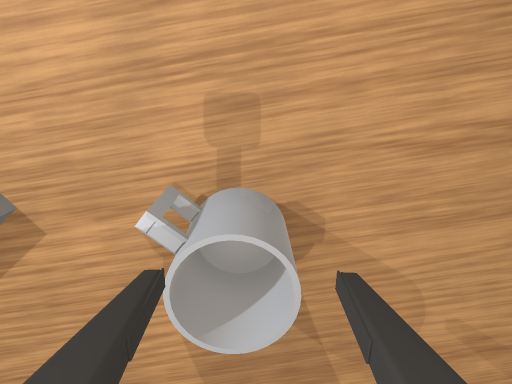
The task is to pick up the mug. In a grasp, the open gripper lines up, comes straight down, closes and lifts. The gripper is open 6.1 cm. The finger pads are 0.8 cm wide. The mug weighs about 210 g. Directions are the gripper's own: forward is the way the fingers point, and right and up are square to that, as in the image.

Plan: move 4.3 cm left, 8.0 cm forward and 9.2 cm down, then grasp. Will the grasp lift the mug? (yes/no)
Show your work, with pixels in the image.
Open fingertips: (138, 333) and (230, 334)
Their height above the table: 6.1 cm
Way in: clear.
Between the pads: nothing. They close 0.6 cm to the side of it.
Answer: no

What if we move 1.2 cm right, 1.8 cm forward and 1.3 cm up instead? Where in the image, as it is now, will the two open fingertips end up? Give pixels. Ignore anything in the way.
(204, 225) and (357, 227)

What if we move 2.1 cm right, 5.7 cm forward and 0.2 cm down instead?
(233, 223) and (349, 225)

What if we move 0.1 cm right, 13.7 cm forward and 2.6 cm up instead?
(212, 146) and (295, 147)

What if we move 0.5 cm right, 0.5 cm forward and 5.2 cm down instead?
(188, 381) and (334, 382)

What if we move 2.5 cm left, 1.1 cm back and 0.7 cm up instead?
(75, 276) and (268, 278)

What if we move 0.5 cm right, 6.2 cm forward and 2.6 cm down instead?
(205, 259) and (314, 260)

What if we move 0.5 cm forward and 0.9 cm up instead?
(167, 247) and (334, 249)
